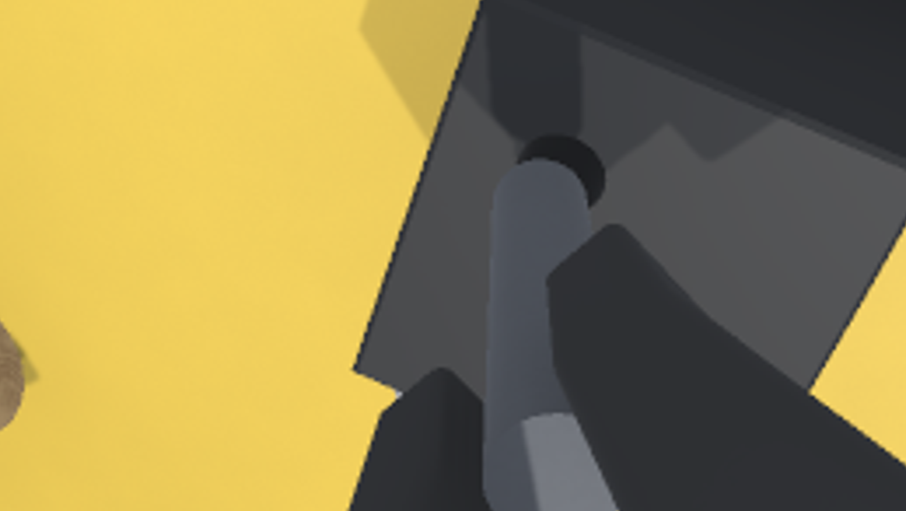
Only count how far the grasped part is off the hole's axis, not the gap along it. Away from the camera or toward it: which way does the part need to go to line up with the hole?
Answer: away
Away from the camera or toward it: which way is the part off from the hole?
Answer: toward
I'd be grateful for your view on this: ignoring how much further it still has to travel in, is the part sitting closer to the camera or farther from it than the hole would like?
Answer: closer
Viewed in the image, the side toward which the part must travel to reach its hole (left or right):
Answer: Right
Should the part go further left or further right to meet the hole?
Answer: right
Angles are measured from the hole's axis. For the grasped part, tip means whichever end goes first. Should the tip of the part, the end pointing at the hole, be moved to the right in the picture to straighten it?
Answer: Yes
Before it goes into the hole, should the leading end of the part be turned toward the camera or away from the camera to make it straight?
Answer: toward
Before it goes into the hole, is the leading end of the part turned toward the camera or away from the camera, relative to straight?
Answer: away
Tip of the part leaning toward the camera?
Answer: No
